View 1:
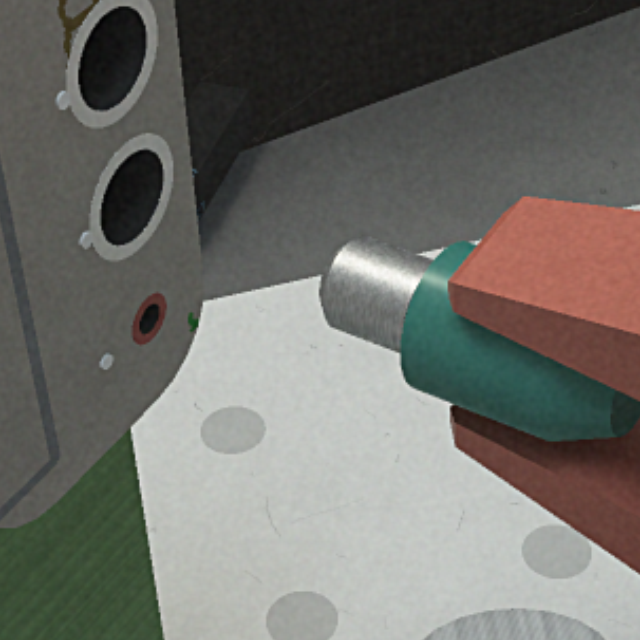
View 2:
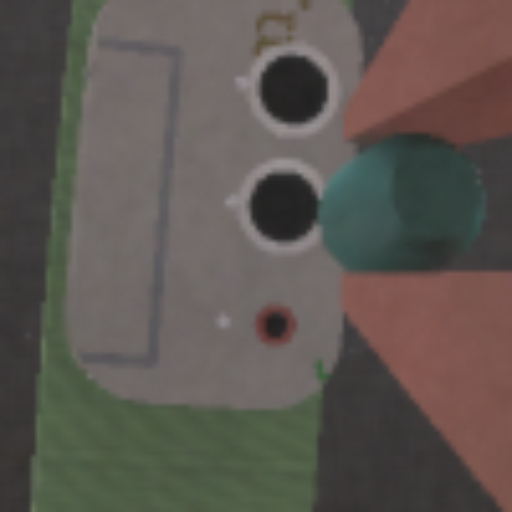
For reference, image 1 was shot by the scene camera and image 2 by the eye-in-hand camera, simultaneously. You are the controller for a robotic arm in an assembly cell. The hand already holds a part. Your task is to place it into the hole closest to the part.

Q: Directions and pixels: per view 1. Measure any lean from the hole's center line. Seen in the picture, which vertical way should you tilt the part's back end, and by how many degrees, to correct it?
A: Down, 1.9°

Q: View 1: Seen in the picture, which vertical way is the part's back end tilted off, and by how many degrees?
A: Up, 1.9°
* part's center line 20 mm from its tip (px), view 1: [489, 332]
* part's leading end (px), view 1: [338, 278]

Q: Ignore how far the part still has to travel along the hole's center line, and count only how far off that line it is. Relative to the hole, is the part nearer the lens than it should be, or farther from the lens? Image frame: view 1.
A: Farther
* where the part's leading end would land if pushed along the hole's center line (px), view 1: [159, 205]
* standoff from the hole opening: 26 mm
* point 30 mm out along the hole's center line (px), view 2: [333, 195]
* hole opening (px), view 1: [132, 197]
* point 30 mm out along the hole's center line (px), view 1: [349, 286]
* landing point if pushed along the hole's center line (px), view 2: [309, 235]
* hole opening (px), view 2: [284, 206]
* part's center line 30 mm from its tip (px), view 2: [416, 201]
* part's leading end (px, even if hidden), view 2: [353, 230]

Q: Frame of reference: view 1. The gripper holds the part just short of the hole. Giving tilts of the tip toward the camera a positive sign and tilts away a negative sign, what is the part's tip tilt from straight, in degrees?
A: -4.6°

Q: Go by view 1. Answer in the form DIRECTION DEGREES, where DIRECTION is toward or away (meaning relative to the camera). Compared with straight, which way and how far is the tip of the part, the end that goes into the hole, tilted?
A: away 4.6

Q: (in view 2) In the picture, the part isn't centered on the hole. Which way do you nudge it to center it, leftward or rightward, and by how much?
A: Leftward, 4 mm

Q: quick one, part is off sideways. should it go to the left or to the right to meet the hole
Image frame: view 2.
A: to the left

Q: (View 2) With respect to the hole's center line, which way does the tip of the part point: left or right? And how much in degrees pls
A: right, 1.3°
